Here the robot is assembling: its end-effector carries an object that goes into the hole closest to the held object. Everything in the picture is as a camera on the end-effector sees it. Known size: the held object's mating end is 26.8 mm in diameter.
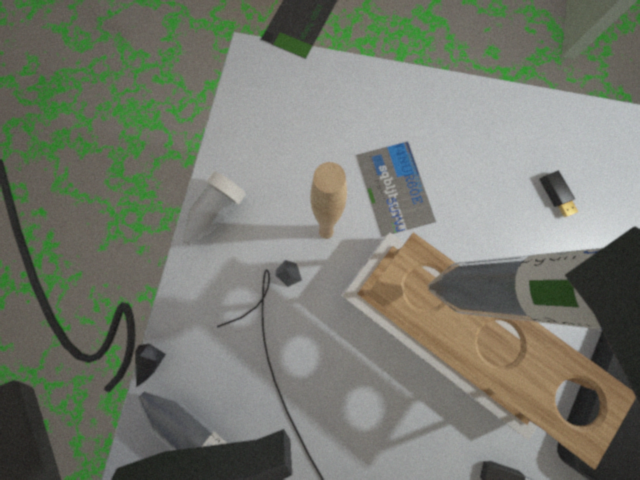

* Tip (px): [432, 287]
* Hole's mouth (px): [426, 287]
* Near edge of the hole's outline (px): [404, 288]
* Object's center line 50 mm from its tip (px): [506, 287]
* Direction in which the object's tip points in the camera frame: [-0.32, 0.14, 0.94]
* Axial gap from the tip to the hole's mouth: 1.06 cm
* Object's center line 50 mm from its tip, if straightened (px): [472, 285]
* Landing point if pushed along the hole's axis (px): [426, 287]

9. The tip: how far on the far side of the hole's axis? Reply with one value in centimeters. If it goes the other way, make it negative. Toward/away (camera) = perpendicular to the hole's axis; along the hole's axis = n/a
+0.01

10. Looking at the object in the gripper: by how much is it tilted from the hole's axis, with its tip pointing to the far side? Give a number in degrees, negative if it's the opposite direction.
-19

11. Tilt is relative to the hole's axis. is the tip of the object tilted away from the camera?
no
